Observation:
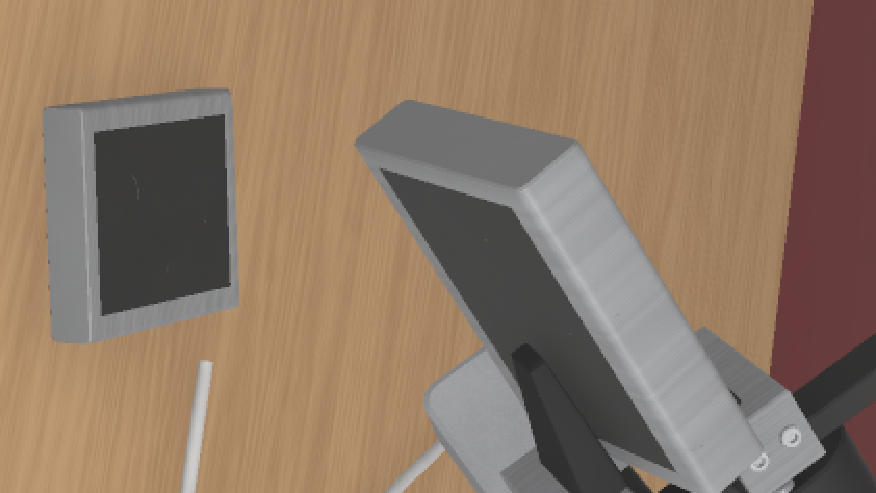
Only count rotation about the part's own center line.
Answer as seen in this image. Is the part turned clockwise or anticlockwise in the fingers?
anticlockwise
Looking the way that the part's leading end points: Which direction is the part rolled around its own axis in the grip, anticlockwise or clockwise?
clockwise
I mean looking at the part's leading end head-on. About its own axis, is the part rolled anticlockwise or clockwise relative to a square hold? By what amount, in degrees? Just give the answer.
anticlockwise, 11 degrees
